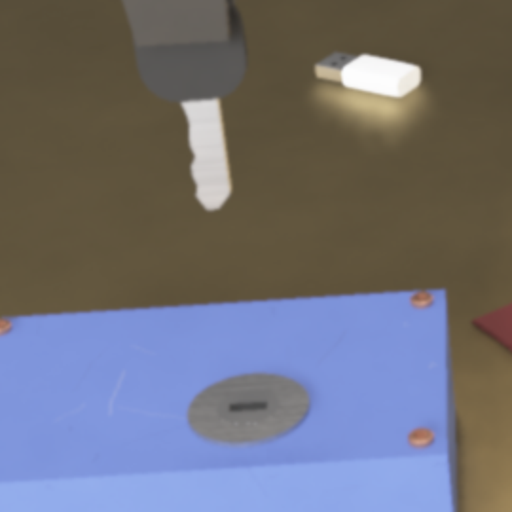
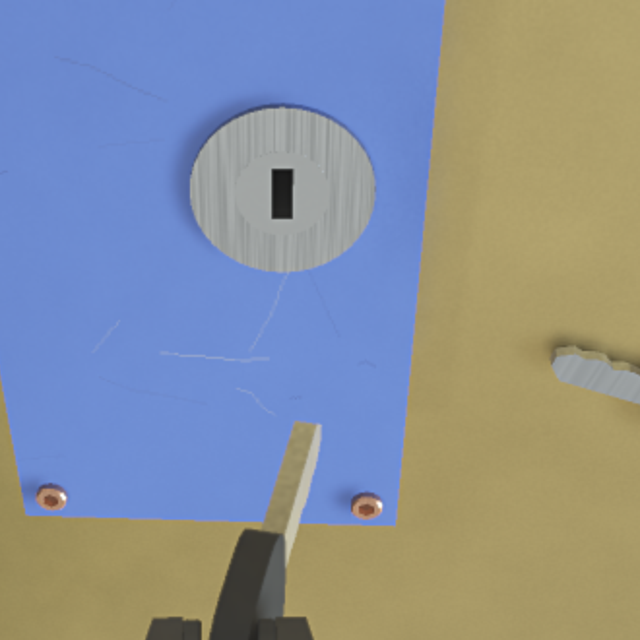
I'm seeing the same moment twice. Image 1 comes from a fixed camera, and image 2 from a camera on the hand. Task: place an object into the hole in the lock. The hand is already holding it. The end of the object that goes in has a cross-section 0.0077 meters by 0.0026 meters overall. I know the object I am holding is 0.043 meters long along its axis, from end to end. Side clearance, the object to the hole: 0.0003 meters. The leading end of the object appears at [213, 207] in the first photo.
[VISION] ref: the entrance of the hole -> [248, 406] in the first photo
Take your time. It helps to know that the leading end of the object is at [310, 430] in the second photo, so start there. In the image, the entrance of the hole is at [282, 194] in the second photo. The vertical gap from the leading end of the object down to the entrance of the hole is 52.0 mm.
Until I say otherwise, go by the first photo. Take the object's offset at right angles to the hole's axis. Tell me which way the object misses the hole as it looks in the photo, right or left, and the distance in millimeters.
Left, 1 millimeter
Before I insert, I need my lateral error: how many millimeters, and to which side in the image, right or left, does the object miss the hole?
1 mm, left
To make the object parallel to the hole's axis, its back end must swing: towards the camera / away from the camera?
towards
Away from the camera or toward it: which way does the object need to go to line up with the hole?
away
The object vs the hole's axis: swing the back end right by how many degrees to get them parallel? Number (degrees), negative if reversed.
-1
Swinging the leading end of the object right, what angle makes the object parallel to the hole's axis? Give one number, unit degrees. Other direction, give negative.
1
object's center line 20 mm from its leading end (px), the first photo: [199, 110]
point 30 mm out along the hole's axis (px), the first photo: [229, 288]
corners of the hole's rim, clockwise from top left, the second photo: [271, 168], [293, 168], [292, 219], [271, 219]
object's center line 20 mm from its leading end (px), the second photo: [273, 554]
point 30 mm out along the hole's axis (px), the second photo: [274, 318]
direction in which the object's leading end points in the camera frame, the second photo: [0.24, -0.69, 0.68]
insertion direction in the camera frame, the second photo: [0.07, -0.70, 0.71]
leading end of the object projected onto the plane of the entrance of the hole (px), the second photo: [317, 193]
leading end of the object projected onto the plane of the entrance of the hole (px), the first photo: [247, 419]
